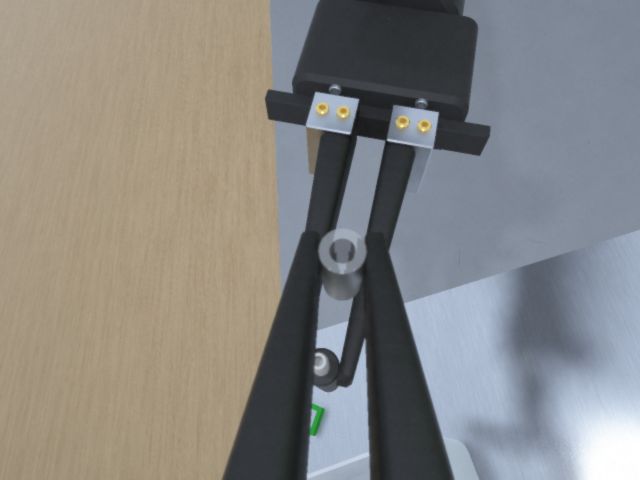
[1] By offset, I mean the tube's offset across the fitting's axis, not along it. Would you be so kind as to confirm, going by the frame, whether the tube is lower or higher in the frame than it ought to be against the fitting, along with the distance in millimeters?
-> Higher, 23 mm

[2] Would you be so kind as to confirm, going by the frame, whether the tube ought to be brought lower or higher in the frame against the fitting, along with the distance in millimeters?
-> Lower, 23 mm

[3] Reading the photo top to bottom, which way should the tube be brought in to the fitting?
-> Toward the bottom

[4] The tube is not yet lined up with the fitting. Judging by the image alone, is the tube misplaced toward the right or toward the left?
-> Toward the right

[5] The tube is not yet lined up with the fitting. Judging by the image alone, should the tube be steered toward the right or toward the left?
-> Toward the left
